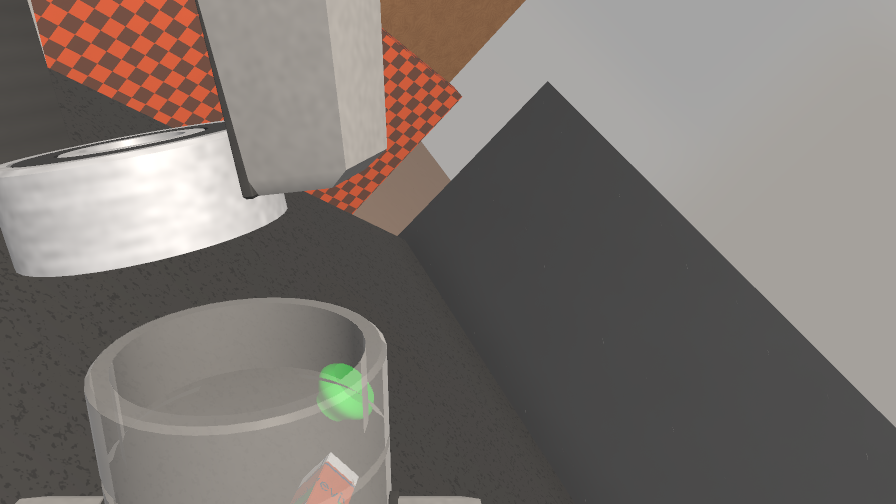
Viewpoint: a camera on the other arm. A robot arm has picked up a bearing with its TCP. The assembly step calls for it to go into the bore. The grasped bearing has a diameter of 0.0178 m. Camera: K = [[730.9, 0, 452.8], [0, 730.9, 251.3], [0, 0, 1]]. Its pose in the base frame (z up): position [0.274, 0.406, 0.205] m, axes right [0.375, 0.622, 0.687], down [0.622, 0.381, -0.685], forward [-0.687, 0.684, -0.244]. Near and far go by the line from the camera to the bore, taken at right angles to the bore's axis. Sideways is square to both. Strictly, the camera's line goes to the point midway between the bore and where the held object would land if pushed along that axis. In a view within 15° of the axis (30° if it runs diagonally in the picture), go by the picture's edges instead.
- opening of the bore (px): [242, 350]
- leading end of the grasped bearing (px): [158, 232]
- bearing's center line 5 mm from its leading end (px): [138, 161]
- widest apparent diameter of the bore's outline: 258 px
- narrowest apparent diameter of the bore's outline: 107 px
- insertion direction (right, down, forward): [0.00, 0.95, 0.32]
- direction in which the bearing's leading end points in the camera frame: [0.16, 0.95, 0.28]
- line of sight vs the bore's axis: 65°
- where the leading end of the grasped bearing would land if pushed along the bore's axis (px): [176, 363]

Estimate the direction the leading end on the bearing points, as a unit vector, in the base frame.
[0.46, 0.65, -0.61]

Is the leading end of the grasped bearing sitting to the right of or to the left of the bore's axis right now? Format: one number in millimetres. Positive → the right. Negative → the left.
-4.7

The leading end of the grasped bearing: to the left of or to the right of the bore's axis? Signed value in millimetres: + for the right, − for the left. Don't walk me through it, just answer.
-4.7

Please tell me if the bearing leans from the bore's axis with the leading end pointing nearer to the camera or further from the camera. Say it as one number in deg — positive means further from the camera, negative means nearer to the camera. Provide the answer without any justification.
-6

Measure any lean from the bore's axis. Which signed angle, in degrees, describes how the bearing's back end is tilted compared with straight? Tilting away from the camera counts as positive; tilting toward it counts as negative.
+6°

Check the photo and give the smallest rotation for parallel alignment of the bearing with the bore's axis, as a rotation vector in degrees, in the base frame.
[-7, 6, 2]

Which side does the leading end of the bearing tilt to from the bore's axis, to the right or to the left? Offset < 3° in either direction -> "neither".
right
